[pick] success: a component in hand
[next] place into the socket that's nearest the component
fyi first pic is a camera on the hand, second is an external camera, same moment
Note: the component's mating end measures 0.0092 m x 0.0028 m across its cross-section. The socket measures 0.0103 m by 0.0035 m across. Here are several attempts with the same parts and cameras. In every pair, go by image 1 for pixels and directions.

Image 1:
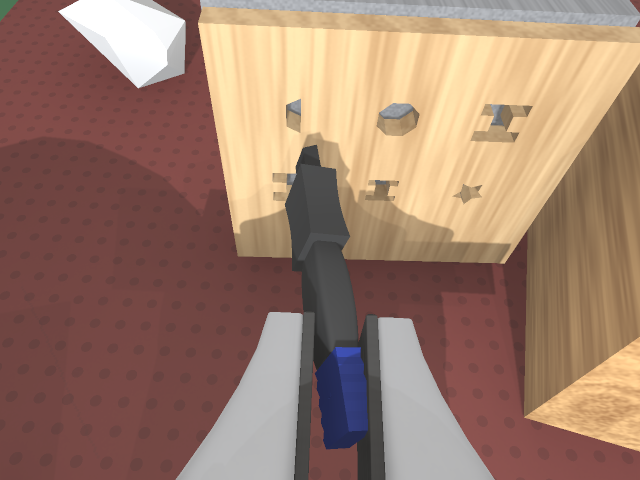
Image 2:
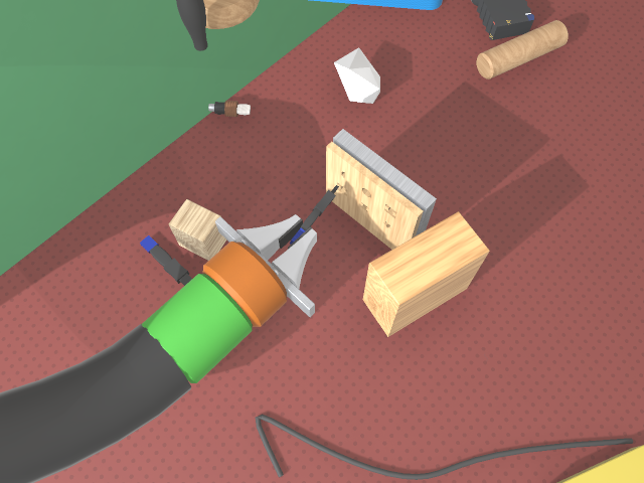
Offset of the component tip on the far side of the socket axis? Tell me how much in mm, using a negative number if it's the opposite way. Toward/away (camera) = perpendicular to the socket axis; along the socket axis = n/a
+2.5

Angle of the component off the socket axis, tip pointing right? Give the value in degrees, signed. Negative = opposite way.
-7

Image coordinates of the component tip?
x=304, y=157

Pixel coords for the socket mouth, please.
x=293, y=116

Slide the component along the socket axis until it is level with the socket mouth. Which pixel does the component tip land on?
x=305, y=125

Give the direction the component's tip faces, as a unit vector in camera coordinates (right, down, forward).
[-0.13, -0.80, 0.59]

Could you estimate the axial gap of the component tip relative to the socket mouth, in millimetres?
11.3

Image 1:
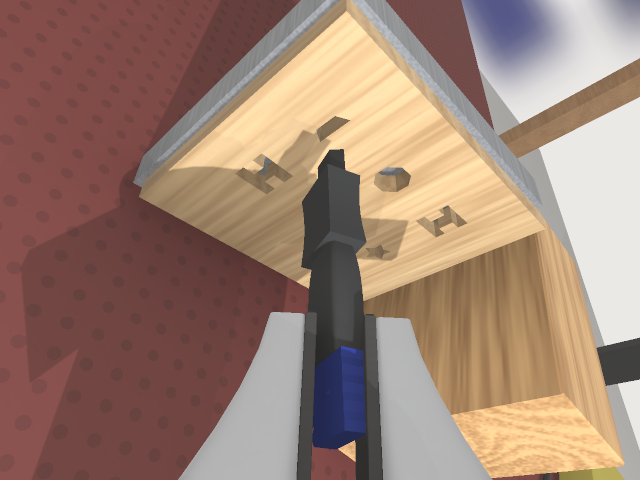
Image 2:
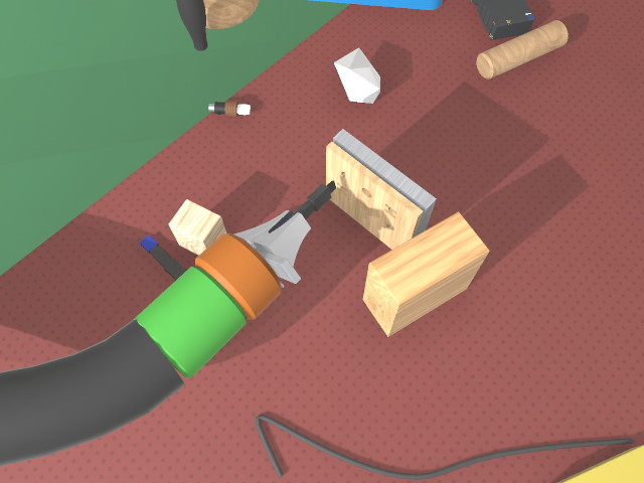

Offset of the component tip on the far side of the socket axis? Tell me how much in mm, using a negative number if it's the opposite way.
0.0

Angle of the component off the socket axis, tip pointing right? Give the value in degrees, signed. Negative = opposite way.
-3

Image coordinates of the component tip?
x=328, y=160

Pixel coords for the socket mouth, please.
x=330, y=127

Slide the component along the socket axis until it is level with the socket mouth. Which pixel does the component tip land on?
x=330, y=127

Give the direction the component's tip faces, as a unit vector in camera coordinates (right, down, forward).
[-0.02, -0.79, 0.61]

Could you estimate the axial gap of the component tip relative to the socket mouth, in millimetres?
11.4
